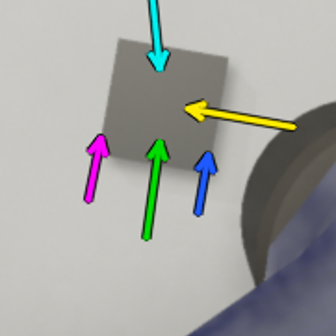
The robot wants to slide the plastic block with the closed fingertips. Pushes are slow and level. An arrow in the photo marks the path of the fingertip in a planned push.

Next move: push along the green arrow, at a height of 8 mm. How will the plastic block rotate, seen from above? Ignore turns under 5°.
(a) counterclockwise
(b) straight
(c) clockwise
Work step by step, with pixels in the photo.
The push goes from (146, 237) to (159, 142).
In the photo, it goes mostly up.
The center of mass is at (164, 104).
The push's line passes through the center of mass.
Pushing up, through the center of mass, slides it with almost no turn.
Answer: b
